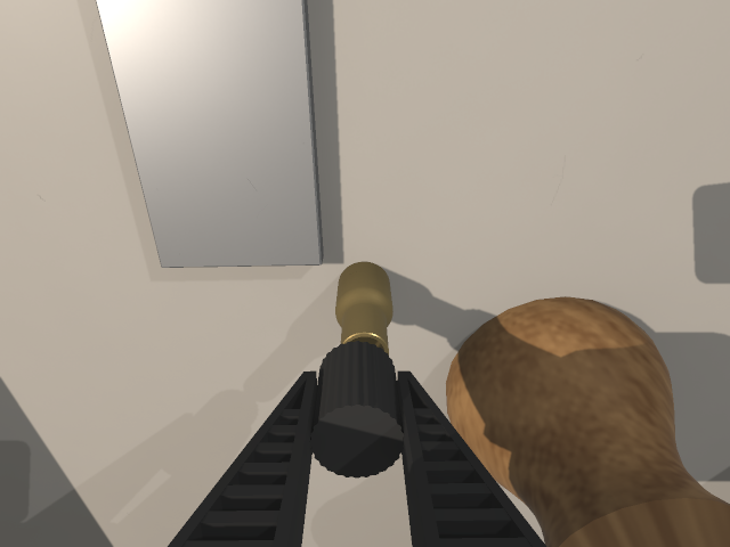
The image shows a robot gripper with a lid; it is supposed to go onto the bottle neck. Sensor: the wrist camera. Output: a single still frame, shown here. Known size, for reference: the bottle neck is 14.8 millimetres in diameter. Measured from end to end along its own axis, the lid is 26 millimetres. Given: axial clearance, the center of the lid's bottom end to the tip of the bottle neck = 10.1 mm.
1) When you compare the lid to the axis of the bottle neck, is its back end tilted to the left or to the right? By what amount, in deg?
1 deg right
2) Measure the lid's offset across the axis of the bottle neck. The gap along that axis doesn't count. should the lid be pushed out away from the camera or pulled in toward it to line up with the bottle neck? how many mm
pushed out away from the camera, 0.6 mm
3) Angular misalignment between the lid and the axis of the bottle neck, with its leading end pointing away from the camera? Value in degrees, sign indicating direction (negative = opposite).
+4
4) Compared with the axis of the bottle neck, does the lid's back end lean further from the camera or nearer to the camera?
Nearer
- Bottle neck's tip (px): (364, 353)
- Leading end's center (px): (357, 373)
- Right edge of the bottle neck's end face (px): (389, 353)
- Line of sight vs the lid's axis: 35 deg
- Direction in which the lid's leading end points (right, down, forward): [-0.02, -0.38, 0.92]
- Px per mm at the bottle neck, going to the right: 3.3
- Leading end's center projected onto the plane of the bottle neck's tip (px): (357, 351)
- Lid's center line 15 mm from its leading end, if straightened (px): (356, 413)
